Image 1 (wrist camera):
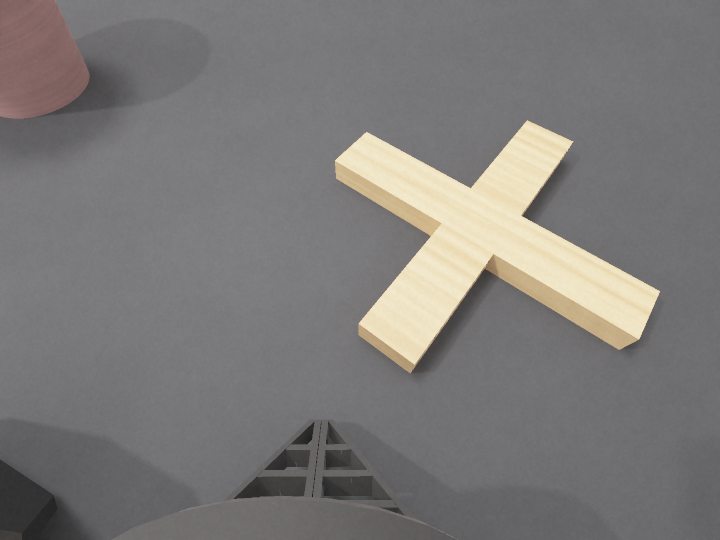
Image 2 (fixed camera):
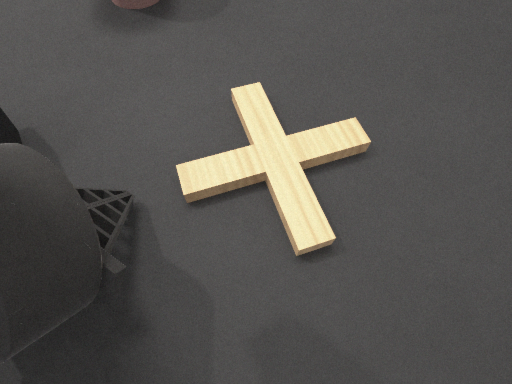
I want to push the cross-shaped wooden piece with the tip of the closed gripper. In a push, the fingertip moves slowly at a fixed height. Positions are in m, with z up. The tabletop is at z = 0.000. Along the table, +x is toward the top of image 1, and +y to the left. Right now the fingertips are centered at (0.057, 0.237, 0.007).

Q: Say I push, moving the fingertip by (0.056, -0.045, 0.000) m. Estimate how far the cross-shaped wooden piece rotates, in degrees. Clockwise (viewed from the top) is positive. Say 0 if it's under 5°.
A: 0

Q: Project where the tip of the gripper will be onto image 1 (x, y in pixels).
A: (451, 264)

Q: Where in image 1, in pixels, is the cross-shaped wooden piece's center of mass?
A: (477, 227)
